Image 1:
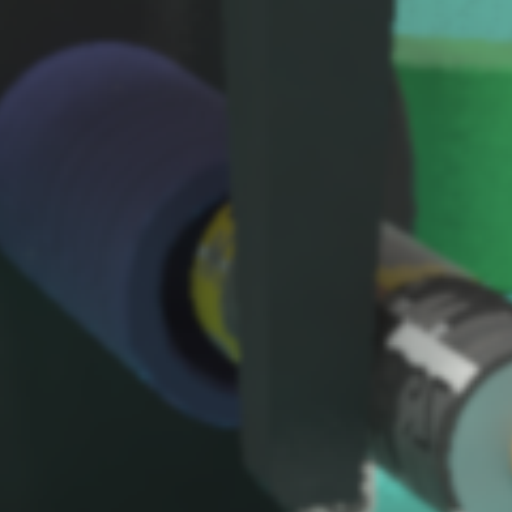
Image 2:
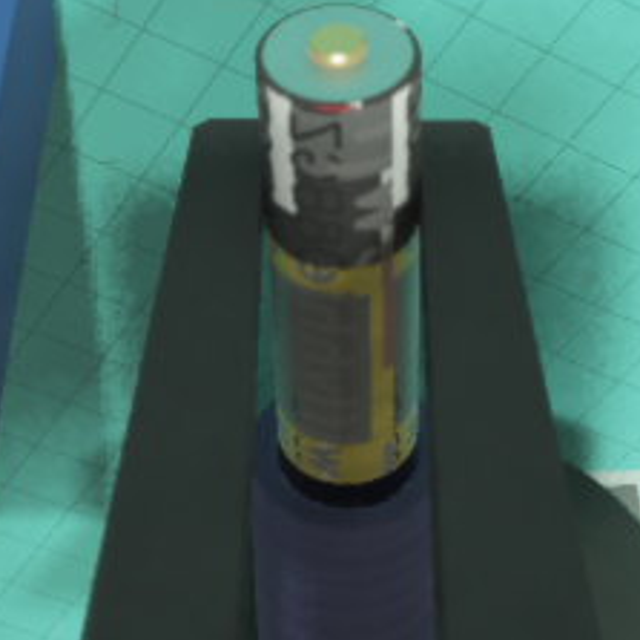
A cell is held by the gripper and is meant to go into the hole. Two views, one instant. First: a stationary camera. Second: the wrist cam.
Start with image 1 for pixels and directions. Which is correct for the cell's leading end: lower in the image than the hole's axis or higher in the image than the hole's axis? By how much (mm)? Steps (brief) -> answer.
Tip at (285, 275), hole at (259, 290)
Gap along the axis ≈ 5.9 mm
Pushed straight in, it lands at (260, 257)
Its miss has a component of 33.1 px toward the top of the picture
Scale that way ≈ 13.15 px/mm
Offset = 33.1 / 13.15 = 2.5 mm
Answer: 2.5 mm higher
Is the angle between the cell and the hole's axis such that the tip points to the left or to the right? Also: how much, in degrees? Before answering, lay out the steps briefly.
Tip at (285, 275)
30 mm back along its center line: (432, 375)
If it were straight, that would be at (425, 380)
The difference has a component of 6.7 px to the right
At about 14.12 px/mm, that's 6.7 / 14.12 = 0.5 mm
Its rear end leans asin(0.5 / 30) = 1° that way, so its tip points to the left
Answer: 1° left
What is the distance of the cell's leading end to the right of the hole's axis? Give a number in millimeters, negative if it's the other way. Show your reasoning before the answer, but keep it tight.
Tip at (285, 275), hole at (259, 290)
Gap along the axis ≈ 5.9 mm
Pushed straight in, it lands at (260, 257)
Its miss has a component of 0.7 px to the right
Scale that way ≈ 12.86 px/mm
Offset = 0.7 / 12.86 = 0.1 mm
Answer: 0.1
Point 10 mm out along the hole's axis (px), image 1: (302, 323)
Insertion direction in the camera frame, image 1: [-0.23, -0.12, 0.97]
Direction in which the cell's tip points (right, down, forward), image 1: [-0.25, -0.11, 0.96]
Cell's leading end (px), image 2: (347, 429)
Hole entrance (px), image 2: (347, 447)
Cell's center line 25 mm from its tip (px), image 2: (343, 258)
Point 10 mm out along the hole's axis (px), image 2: (347, 384)
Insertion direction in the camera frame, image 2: [0.00, 0.76, 0.65]
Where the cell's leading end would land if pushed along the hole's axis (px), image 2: (348, 465)
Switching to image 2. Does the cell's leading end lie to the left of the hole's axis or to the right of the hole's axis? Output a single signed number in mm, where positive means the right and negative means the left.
0.0
